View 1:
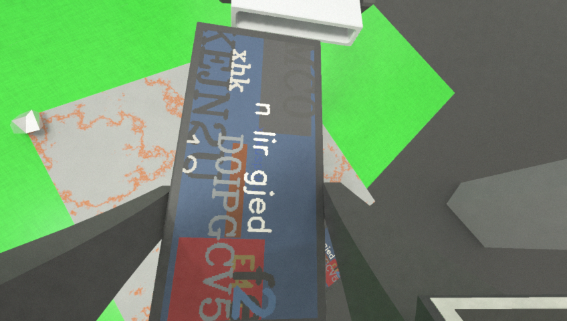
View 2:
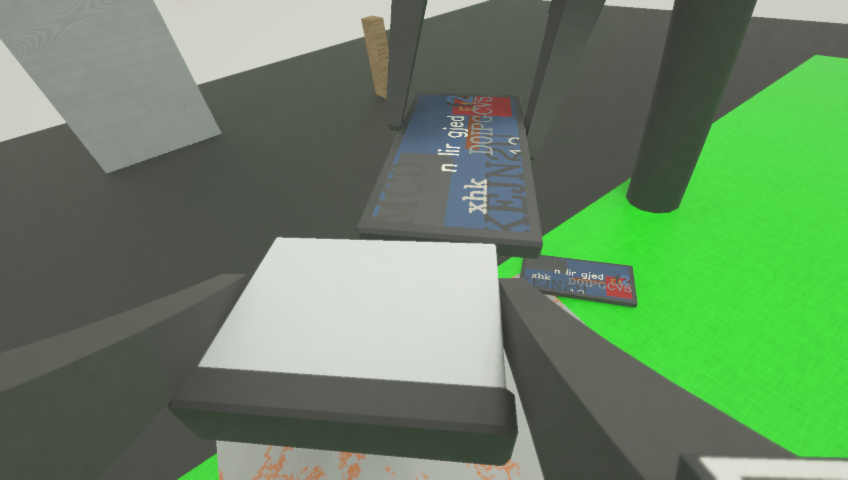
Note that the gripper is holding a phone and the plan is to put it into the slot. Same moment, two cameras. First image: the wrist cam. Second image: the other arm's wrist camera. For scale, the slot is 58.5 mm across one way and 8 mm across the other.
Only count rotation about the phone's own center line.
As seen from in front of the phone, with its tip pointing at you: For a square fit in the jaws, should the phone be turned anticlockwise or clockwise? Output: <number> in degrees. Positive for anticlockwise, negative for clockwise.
-12

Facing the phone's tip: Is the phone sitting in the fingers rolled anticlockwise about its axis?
yes

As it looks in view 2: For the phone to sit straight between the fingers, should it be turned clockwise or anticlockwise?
clockwise

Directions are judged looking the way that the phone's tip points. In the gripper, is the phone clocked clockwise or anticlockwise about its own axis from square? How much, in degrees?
12° clockwise
